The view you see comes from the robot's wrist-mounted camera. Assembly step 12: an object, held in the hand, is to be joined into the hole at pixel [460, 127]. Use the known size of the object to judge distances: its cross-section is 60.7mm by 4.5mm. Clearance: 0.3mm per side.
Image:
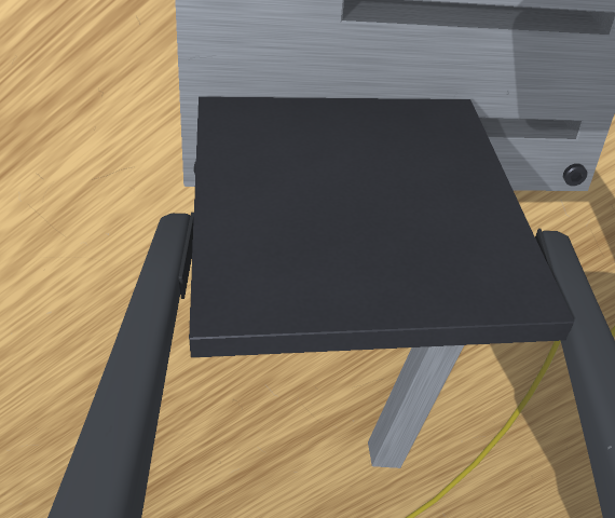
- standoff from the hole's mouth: 3.4 mm
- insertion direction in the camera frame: [-0.15, -0.63, 0.76]
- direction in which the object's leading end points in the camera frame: [-0.15, -0.66, 0.74]
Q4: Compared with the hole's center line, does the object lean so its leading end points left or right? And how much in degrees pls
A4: 1° right
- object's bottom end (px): x=338, y=106
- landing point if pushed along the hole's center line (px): x=336, y=99
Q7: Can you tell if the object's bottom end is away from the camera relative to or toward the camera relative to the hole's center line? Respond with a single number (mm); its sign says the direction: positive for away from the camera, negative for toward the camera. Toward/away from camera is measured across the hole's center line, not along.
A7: -18.7
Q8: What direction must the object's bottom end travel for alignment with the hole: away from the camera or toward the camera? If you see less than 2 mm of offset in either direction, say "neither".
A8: away
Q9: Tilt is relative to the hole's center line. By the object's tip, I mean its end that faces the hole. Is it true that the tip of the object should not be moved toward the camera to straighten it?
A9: Yes
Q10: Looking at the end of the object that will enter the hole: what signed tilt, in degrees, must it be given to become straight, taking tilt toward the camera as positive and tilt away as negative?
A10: -2°
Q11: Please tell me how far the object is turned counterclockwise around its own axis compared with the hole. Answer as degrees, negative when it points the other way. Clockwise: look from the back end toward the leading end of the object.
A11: +1
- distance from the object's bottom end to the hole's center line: 31.1 mm
